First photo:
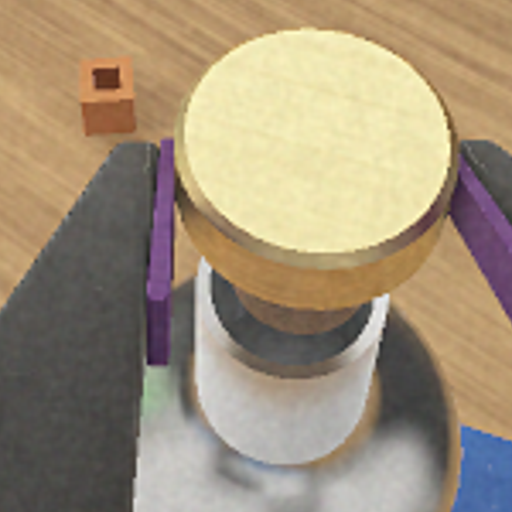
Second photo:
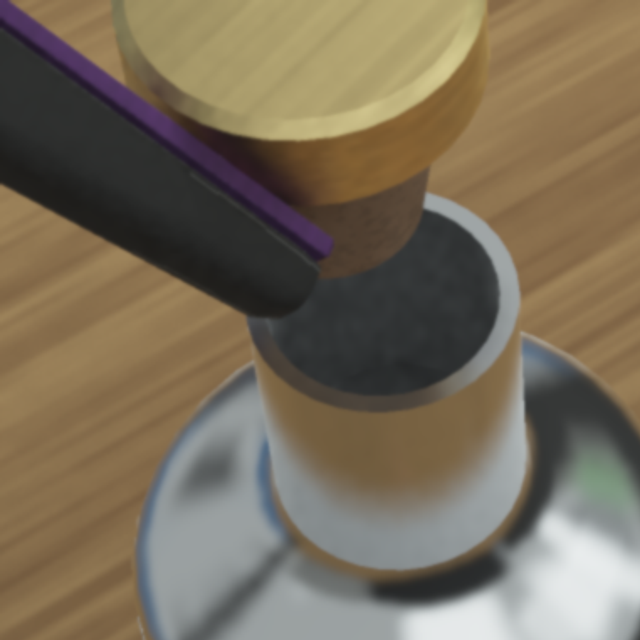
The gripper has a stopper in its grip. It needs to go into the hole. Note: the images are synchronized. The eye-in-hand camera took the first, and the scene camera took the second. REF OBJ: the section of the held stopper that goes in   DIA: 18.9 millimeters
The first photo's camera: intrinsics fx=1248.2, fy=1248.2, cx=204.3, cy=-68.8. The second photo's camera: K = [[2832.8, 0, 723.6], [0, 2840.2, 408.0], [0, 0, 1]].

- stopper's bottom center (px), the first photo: [300, 266]
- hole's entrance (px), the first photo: [292, 285]
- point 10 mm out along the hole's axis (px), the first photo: [297, 242]
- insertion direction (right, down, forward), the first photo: [0.00, 0.68, 0.73]
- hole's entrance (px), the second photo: [382, 297]
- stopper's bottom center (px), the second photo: [326, 199]
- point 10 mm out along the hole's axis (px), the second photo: [374, 224]
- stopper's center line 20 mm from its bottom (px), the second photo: [304, 32]
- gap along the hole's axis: 12 mm
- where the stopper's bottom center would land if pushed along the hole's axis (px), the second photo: [337, 285]
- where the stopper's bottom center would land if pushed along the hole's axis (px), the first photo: [294, 317]
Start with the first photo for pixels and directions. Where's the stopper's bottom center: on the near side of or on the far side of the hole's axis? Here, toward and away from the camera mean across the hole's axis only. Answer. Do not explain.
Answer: near side
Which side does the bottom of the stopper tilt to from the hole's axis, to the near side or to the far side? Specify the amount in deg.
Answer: 0 deg
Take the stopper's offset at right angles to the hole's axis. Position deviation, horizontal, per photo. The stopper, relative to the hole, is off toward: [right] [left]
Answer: Right
